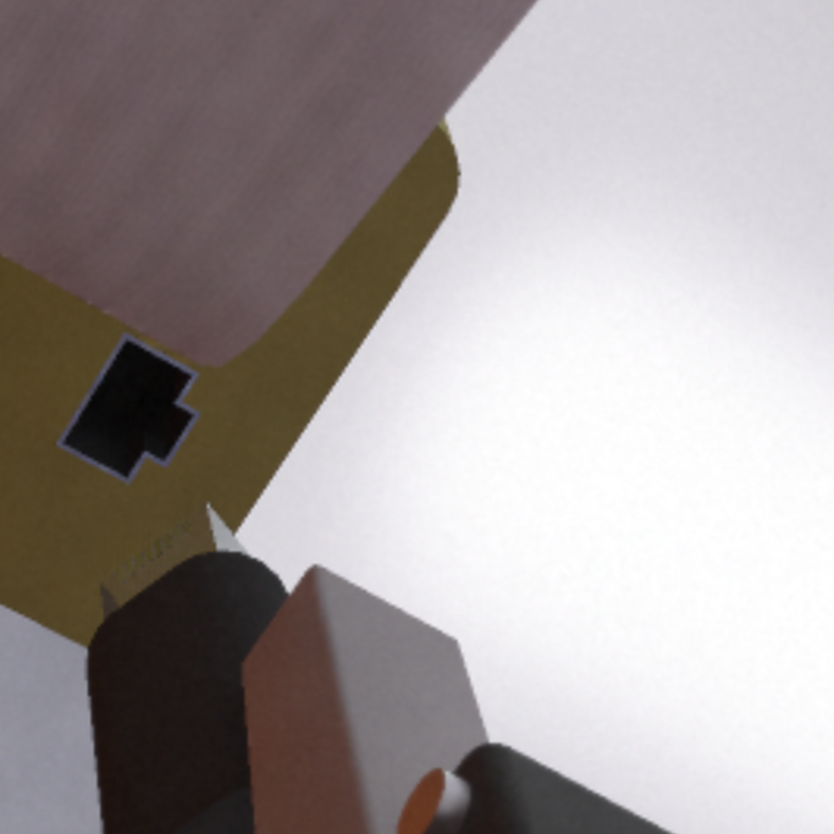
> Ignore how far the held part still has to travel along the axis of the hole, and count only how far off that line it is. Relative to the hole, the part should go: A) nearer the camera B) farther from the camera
A
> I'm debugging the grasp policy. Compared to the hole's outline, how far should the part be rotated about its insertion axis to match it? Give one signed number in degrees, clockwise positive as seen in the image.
-22°
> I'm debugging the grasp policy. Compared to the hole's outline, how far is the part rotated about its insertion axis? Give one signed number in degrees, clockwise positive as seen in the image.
22°
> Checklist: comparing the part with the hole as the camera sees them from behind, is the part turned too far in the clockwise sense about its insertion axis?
Yes
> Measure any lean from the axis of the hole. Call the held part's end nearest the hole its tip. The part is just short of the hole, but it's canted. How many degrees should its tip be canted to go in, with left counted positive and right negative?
-3°
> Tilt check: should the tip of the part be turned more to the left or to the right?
right
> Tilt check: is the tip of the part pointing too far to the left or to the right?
left
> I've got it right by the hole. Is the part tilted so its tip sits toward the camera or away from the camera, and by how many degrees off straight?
Tip away from the camera, 4°
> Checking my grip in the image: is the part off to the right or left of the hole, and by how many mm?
Right, 4.2 mm
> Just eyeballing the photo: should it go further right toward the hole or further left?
It should go further left.
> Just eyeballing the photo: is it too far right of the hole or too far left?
It's too far right.
